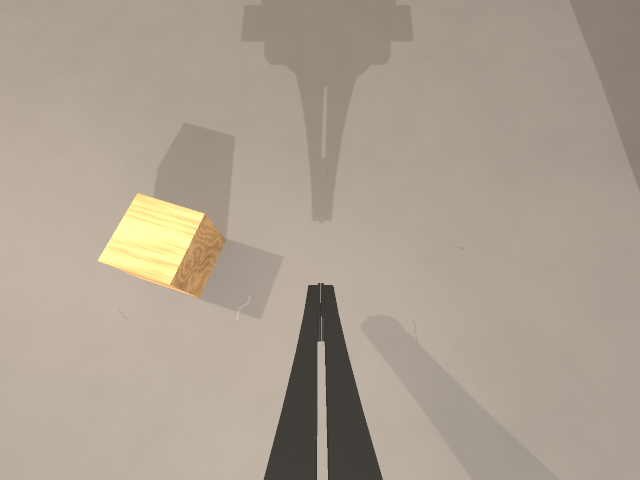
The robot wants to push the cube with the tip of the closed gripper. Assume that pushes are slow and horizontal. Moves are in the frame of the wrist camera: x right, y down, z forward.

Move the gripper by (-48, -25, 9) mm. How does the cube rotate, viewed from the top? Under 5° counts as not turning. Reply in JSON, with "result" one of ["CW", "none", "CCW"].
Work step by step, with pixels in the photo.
The push goes from (320, 292) to (197, 224).
In the photo, it goes mostly left.
The center of mass is at (170, 248). Projected to the push's height, it's at (159, 241).
The push's line passes above the center of mass.
Pushing left, above the center of mass, turns it counterclockwise.
Answer: {"result": "CCW"}

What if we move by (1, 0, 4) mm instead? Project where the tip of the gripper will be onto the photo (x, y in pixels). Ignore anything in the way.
(323, 291)

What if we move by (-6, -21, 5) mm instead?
(304, 235)
